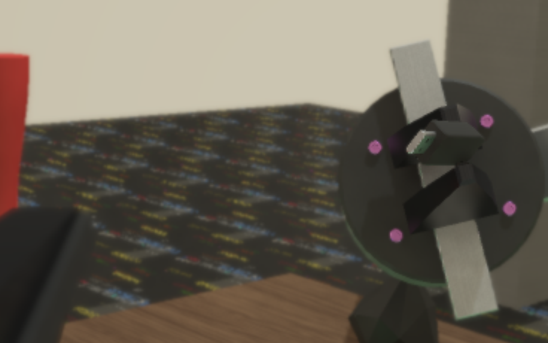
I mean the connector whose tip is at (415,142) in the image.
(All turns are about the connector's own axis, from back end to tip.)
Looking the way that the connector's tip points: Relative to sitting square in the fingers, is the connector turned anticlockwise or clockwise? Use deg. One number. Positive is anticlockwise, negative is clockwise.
-31
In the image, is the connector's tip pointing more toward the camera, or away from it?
toward
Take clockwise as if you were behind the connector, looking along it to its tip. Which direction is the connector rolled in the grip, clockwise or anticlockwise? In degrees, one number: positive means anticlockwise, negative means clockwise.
-31
